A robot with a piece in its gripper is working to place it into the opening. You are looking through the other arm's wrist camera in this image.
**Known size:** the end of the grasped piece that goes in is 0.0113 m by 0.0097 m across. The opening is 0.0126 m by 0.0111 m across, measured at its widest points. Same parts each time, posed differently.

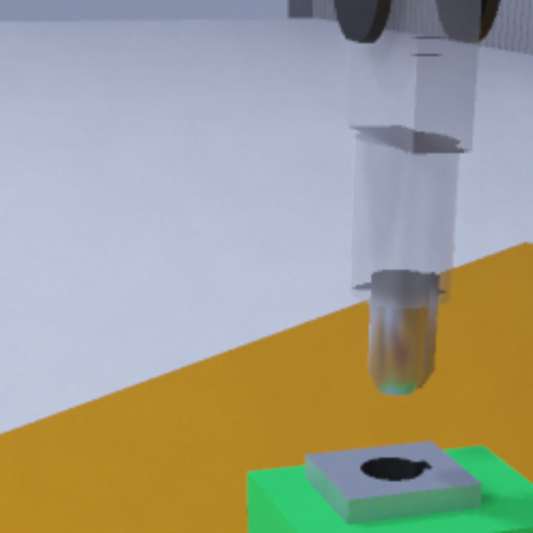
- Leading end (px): (395, 389)
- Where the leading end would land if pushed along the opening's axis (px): (392, 468)

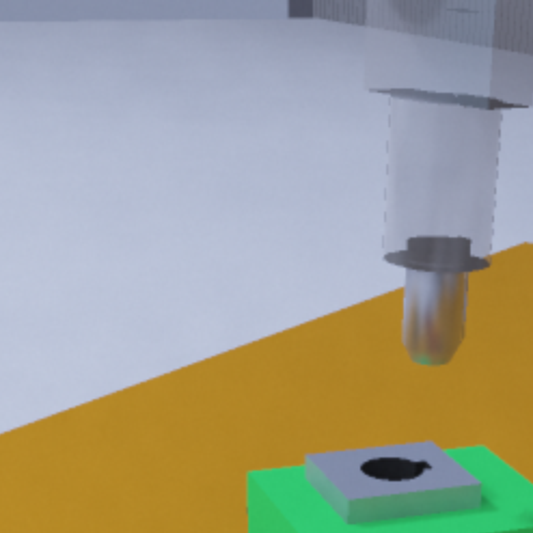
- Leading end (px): (430, 359)
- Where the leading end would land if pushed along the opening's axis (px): (423, 479)

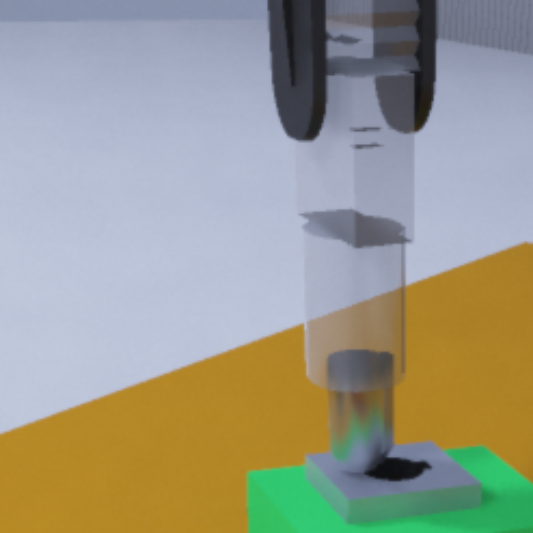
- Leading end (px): (357, 465)
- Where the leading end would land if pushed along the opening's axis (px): (357, 468)

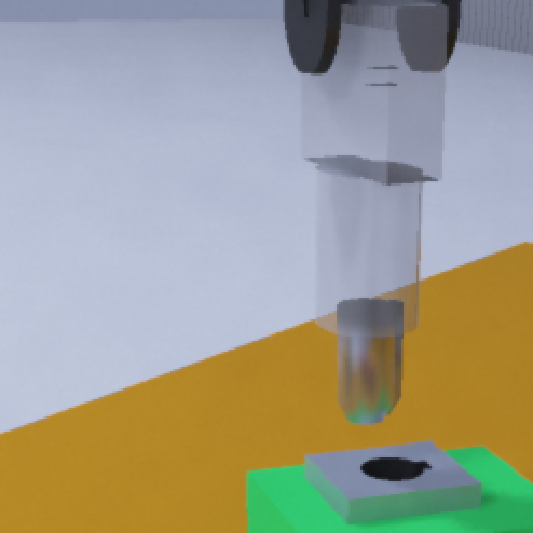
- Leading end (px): (364, 417)
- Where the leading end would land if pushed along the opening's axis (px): (362, 472)

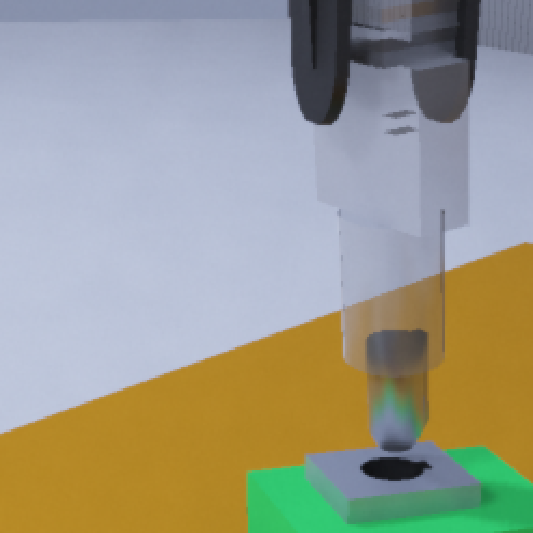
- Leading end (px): (396, 443)
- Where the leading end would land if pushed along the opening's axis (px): (395, 460)
